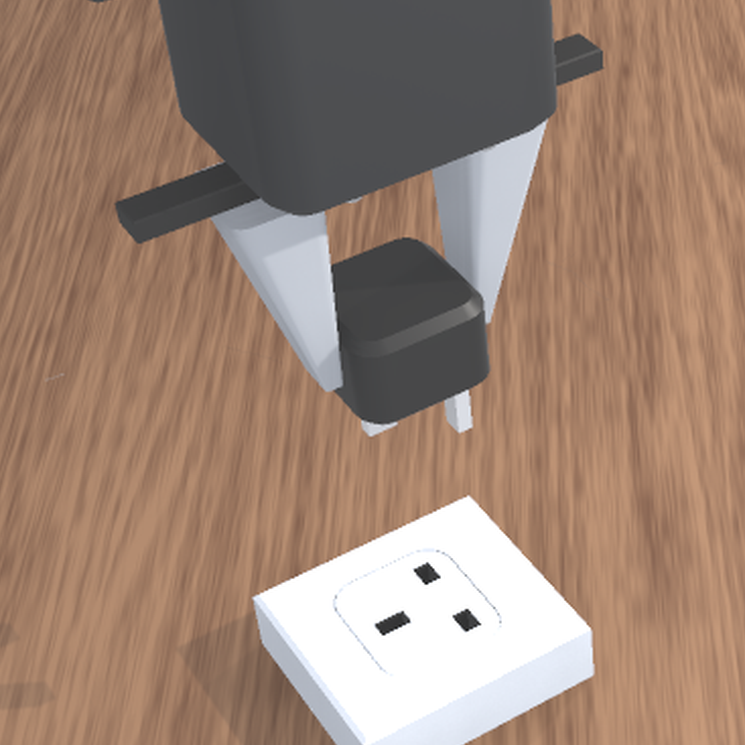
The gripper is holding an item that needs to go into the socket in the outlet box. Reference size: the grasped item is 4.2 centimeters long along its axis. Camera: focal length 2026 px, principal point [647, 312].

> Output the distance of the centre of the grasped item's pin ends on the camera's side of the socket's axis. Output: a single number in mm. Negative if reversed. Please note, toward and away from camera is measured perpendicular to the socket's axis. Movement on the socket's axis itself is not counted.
-2.4
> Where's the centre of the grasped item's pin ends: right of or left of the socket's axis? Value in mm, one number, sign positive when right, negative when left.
4.0
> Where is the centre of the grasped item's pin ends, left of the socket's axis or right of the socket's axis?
right
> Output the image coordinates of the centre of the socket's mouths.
[416, 611]
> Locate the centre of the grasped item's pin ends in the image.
[405, 416]
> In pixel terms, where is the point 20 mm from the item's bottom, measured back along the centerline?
[398, 356]
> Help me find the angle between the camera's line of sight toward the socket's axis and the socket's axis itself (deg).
44
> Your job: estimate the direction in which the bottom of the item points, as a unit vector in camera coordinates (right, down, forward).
[0.02, 0.79, 0.62]
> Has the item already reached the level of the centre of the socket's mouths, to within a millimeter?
no
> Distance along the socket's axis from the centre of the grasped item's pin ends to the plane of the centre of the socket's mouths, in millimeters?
68.4 mm
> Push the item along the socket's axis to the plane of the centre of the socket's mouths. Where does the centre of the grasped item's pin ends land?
[430, 602]
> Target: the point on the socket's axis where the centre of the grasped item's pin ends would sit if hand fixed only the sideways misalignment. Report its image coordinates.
[391, 424]
